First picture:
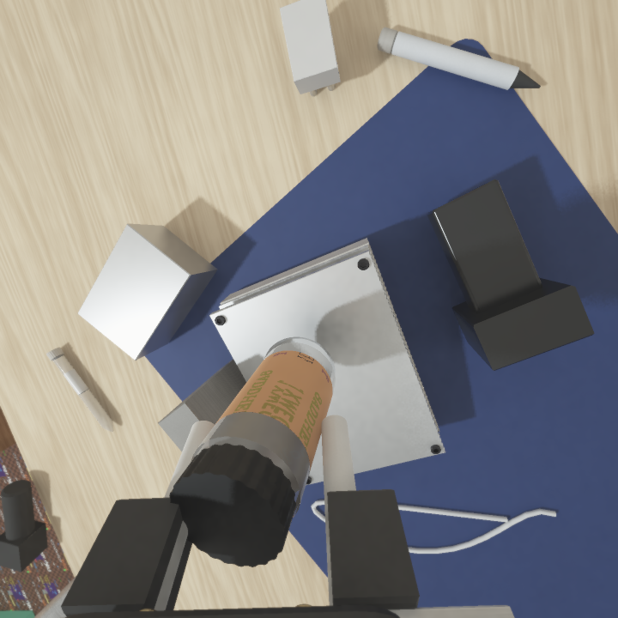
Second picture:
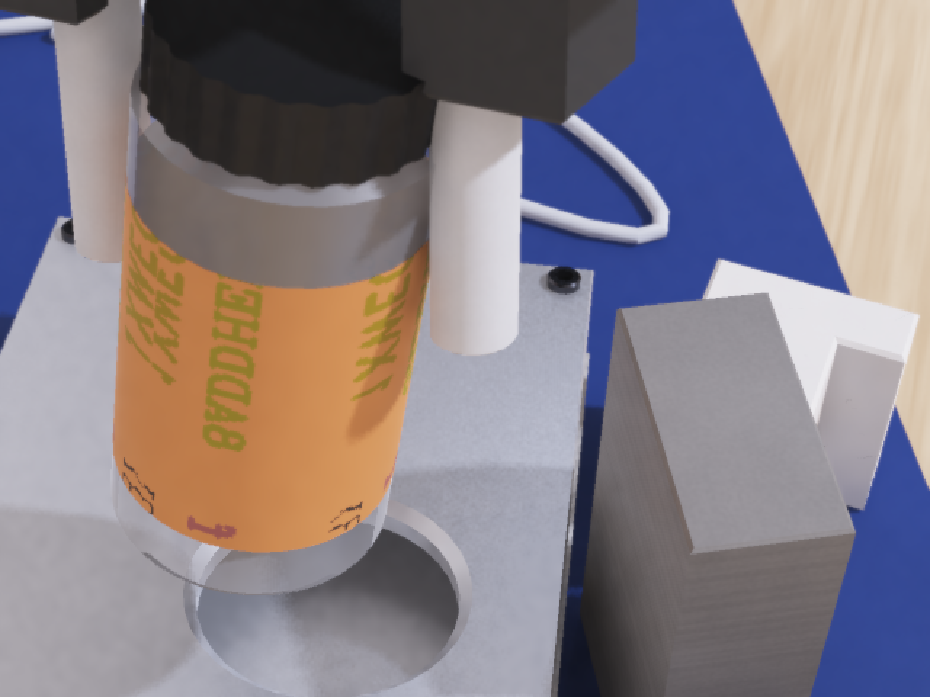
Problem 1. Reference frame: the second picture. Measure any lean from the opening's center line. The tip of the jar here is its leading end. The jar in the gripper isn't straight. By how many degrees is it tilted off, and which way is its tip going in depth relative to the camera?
4°, tip away from the camera

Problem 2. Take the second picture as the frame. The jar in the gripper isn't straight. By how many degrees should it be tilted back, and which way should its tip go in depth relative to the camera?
4°, tip toward the camera

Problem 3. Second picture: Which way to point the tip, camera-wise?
Toward the camera.

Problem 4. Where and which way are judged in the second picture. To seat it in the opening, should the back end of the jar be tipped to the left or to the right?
left

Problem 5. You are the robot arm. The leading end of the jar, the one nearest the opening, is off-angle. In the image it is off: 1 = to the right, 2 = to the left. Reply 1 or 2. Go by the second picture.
2

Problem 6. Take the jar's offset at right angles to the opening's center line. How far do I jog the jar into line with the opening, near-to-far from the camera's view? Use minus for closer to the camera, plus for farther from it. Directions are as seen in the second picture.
+9.4 mm

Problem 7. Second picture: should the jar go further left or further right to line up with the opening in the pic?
further right

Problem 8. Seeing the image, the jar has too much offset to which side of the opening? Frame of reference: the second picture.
The left

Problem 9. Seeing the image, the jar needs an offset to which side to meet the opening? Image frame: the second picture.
The right
